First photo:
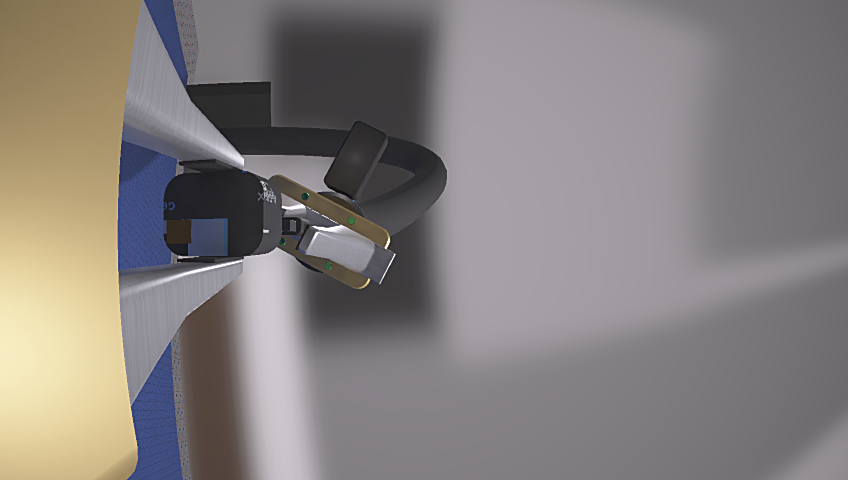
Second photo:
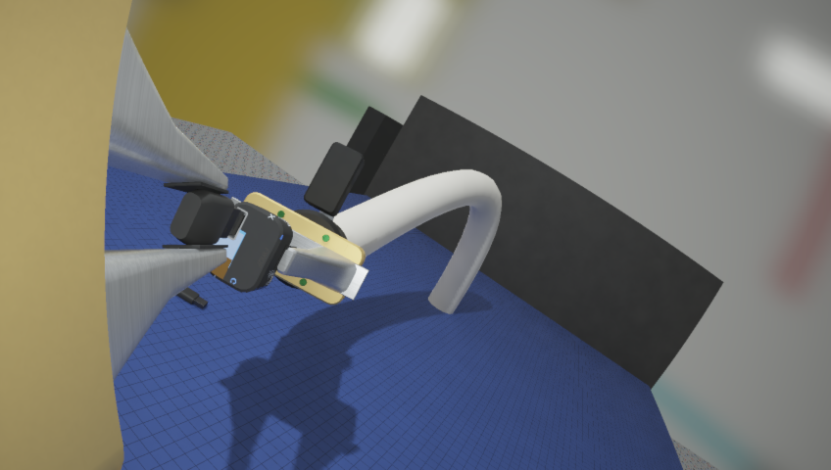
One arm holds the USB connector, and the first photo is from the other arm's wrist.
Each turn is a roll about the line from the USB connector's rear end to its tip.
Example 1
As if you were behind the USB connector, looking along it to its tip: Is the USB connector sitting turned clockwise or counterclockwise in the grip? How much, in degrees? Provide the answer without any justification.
Clockwise, 28°
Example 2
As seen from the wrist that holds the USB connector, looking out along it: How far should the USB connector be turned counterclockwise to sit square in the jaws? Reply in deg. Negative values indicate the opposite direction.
+28
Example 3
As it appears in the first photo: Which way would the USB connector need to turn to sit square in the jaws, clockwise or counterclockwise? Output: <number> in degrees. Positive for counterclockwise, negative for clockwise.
-28
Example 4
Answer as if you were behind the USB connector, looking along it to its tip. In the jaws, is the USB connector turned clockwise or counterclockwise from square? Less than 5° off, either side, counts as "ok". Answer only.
Clockwise
